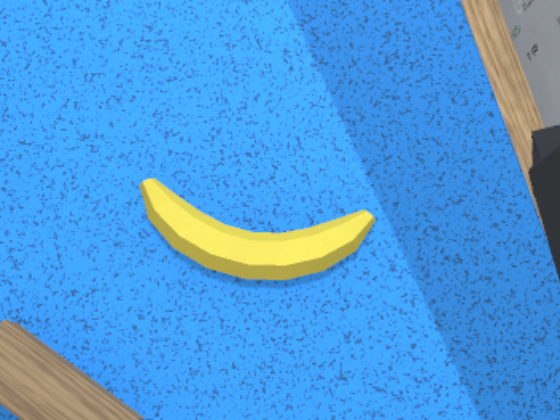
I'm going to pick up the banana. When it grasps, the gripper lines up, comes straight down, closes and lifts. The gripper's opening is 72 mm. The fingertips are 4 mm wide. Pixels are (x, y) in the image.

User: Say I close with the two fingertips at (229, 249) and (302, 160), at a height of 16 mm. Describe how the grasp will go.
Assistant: A finger hits the banana on the way in.
